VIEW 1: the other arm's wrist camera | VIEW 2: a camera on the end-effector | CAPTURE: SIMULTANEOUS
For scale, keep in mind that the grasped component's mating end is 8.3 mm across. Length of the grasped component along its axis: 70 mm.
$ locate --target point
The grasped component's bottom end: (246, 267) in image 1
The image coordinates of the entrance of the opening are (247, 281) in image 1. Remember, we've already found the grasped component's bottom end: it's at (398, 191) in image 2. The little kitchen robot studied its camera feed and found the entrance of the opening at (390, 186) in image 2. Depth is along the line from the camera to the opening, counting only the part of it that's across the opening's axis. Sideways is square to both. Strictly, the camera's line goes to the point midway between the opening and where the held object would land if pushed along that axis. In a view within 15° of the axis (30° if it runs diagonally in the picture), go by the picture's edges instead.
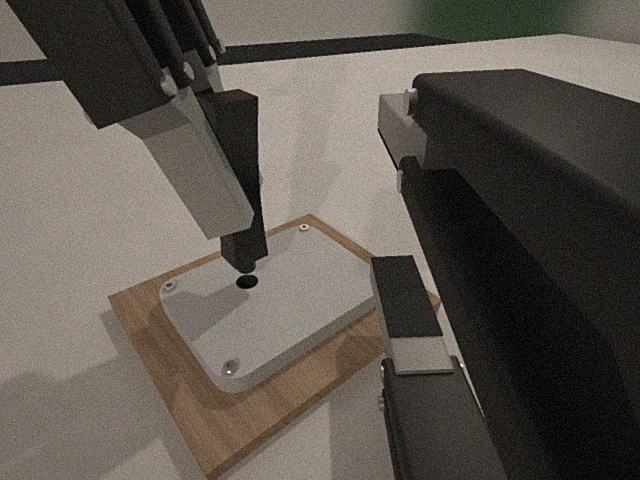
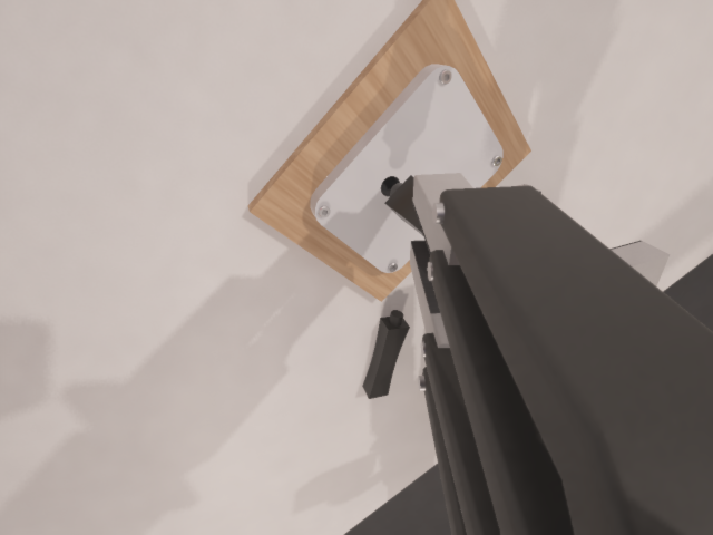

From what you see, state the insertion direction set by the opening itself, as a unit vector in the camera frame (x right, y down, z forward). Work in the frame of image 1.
[-0.02, 0.80, 0.60]
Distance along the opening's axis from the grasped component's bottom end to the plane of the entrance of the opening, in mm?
7 mm
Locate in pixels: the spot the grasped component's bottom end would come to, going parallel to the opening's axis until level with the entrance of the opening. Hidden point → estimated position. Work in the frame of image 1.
(247, 280)
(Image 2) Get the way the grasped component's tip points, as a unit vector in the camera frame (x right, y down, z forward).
[-0.36, -0.52, 0.77]
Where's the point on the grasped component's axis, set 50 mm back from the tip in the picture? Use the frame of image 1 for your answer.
(233, 155)
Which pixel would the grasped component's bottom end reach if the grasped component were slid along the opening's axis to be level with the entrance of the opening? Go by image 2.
(390, 185)
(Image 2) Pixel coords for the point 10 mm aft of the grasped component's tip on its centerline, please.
(409, 200)
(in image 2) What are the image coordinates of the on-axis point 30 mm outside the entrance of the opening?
(424, 214)
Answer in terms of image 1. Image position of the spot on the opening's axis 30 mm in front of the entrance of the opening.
(240, 223)
